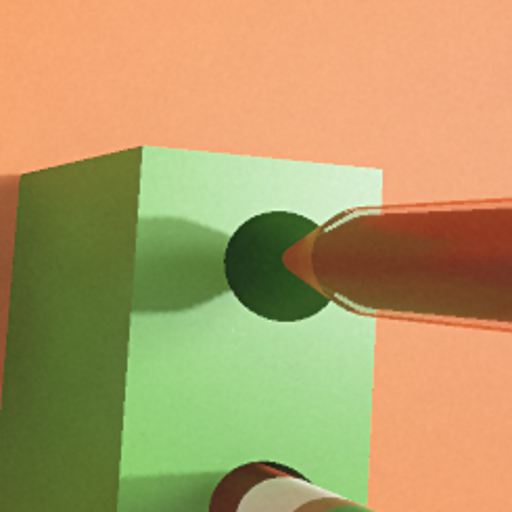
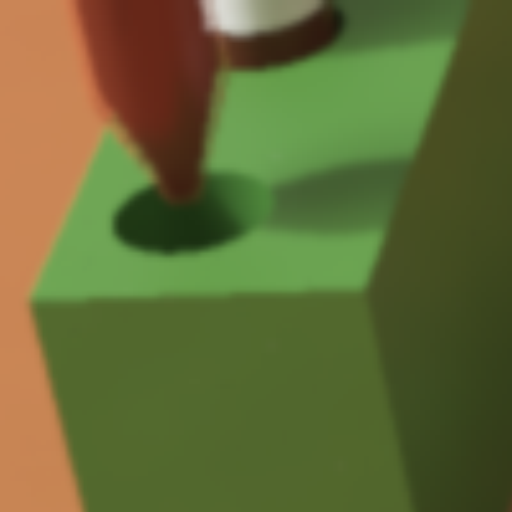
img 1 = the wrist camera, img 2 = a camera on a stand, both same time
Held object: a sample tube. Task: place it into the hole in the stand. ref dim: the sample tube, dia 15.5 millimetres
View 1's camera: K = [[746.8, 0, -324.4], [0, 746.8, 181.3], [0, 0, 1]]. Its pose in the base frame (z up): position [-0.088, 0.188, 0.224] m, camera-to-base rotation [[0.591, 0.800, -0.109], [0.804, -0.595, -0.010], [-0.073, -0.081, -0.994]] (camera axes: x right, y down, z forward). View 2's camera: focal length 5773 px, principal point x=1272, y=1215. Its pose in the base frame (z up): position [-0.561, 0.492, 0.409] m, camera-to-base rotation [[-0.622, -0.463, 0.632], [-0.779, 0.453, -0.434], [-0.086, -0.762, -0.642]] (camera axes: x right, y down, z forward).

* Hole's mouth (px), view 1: x=282, y=266
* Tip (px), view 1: x=295, y=259
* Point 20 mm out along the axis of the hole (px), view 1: x=390, y=270
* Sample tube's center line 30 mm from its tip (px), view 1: x=484, y=264
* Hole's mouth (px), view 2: x=192, y=212
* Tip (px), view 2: x=185, y=196
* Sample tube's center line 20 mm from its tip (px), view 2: x=146, y=33
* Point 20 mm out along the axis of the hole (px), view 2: x=154, y=50
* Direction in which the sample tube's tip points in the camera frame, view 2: [0.09, 0.76, 0.64]
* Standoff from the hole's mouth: 2.7 mm
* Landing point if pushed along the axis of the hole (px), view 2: x=190, y=217
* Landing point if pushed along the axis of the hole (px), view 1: x=282, y=259

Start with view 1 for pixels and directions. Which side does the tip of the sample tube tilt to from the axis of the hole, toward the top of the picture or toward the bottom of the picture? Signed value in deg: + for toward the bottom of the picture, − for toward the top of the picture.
0

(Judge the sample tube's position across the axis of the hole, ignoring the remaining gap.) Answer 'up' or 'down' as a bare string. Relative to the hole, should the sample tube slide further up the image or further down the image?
down

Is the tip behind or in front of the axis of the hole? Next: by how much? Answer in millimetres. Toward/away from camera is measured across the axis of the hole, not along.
Behind, 0.1 mm

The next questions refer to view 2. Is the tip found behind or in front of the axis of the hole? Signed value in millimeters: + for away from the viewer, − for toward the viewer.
-1.1

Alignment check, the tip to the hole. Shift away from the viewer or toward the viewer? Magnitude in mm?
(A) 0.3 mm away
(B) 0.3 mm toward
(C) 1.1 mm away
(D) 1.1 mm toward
C

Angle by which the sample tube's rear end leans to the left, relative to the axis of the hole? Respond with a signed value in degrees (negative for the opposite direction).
0
